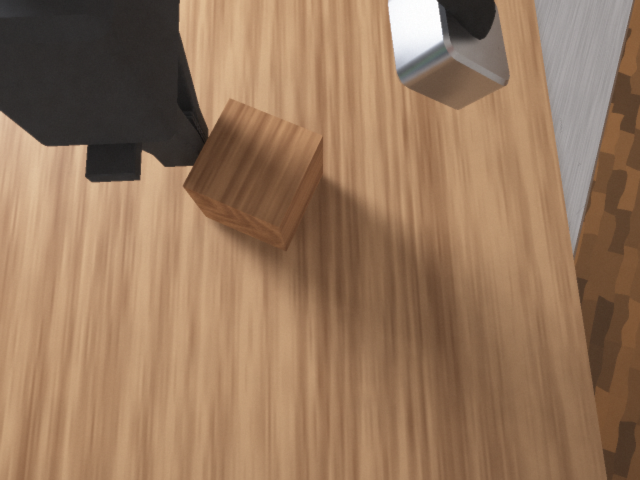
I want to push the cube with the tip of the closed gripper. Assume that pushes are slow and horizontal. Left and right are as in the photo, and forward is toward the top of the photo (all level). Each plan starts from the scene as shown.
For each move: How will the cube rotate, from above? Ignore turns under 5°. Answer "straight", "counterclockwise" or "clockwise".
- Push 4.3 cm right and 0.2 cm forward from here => clockwise
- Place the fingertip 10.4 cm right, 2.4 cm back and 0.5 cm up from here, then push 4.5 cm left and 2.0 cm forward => counterclockwise
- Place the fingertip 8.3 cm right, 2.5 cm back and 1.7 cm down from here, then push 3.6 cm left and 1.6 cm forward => counterclockwise
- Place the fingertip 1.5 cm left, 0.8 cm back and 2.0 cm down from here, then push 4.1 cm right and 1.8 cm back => counterclockwise
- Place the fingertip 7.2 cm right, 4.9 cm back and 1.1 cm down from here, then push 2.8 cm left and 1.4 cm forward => clockwise
